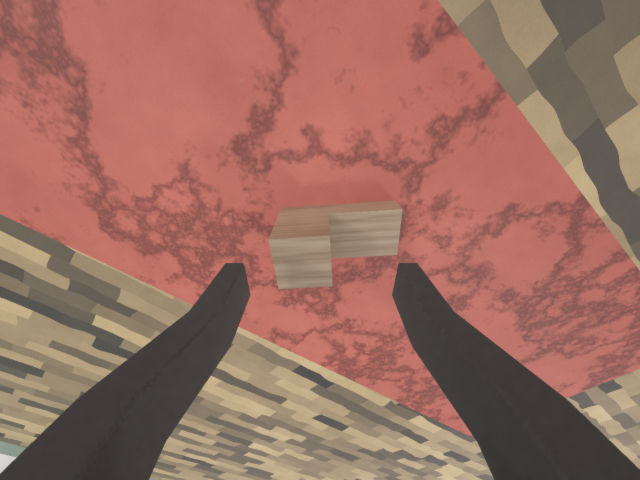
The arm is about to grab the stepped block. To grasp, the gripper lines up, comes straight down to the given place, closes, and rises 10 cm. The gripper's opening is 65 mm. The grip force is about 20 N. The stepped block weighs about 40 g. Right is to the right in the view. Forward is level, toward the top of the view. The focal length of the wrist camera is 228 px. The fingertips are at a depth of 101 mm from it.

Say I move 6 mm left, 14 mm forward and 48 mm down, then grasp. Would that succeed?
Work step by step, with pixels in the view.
Open fingertips: (256, 210) and (366, 210)
Their height above the table: 17 mm
Way in: clear.
The fingers overlap it by 26 mm from their tips.
Width at the pads: 31 mm
Once gripped, the pads press on it head-on.
Weight: about 40 g
Center of mass: (325, 238), 19 mm horizontally from the middle of where it's gripped
The pads can hold that.
Answer: Yes.
